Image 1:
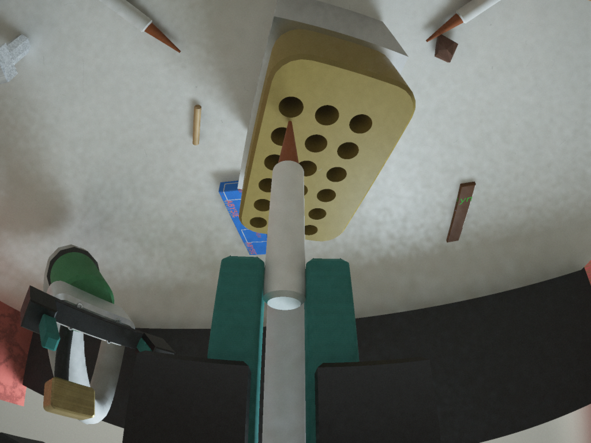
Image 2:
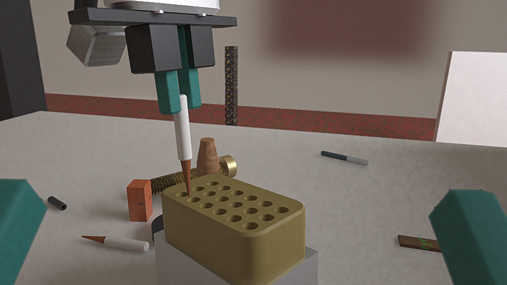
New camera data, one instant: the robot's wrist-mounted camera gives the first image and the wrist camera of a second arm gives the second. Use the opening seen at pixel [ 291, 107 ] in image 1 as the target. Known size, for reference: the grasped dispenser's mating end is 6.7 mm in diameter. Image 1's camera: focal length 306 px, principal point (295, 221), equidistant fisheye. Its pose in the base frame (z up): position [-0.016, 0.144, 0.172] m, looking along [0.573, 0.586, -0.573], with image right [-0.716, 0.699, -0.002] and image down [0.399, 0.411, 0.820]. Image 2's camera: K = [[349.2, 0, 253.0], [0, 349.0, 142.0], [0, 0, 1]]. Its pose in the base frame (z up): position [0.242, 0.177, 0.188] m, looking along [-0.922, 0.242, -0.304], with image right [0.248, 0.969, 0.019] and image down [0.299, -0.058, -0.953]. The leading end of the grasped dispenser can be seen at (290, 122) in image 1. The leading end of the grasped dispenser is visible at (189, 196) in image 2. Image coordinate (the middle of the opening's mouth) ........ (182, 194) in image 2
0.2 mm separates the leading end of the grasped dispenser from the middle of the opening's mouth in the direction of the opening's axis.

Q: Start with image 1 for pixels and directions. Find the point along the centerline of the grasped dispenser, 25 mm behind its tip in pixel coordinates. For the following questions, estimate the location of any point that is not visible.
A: (288, 168)
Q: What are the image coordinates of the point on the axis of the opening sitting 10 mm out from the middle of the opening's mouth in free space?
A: (291, 122)
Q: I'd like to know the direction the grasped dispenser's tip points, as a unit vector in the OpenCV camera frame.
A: [0.01, -0.78, 0.63]
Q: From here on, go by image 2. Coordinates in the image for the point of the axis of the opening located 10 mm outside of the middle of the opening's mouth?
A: (181, 180)
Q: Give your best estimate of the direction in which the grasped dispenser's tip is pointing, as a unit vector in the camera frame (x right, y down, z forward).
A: [0.04, 0.96, 0.27]
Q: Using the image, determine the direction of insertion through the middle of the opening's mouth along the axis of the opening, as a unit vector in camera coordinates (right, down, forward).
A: [0.03, 0.97, 0.26]
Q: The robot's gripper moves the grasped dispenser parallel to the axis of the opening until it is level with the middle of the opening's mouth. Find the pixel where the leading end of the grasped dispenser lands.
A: (189, 196)
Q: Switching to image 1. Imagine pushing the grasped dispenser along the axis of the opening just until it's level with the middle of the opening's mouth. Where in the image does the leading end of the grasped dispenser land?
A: (290, 122)
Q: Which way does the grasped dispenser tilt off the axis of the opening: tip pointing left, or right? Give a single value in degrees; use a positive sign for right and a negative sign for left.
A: +1
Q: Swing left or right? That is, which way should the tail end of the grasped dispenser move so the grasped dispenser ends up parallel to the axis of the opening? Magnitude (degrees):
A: 1° right
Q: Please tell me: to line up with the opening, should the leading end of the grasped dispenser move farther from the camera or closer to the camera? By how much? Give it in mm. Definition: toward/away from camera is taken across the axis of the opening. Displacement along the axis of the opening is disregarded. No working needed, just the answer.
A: 6 mm closer
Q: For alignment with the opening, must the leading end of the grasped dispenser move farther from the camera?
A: no
